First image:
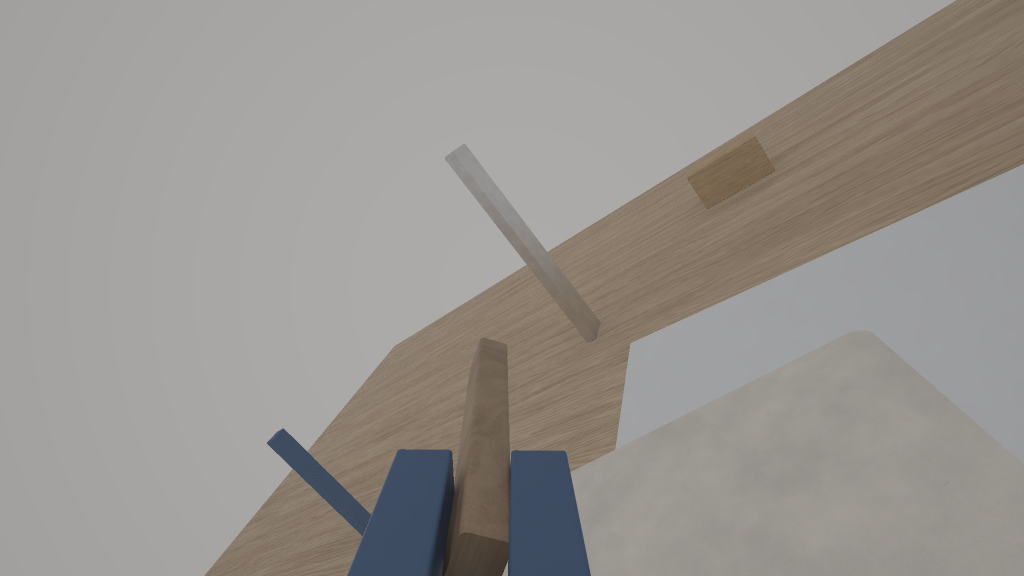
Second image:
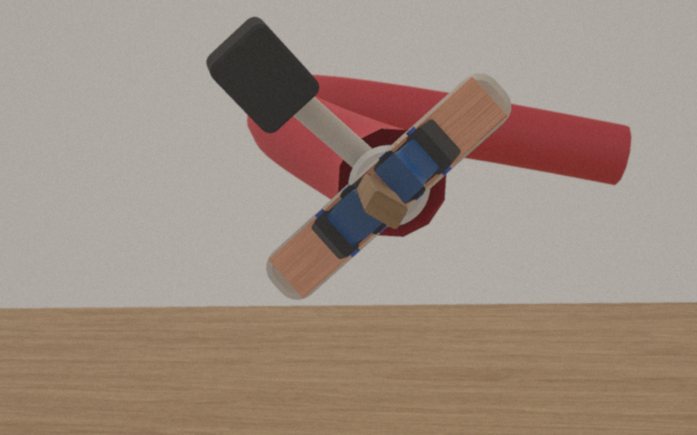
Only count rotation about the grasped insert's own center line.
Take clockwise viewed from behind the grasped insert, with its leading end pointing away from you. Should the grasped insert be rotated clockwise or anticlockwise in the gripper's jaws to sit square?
anticlockwise

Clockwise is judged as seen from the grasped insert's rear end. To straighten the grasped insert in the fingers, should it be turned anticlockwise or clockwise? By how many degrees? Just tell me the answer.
anticlockwise, 18 degrees

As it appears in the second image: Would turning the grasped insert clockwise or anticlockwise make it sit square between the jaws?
clockwise

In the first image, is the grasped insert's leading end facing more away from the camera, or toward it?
away

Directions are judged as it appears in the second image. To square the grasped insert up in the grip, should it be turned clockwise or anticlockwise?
clockwise
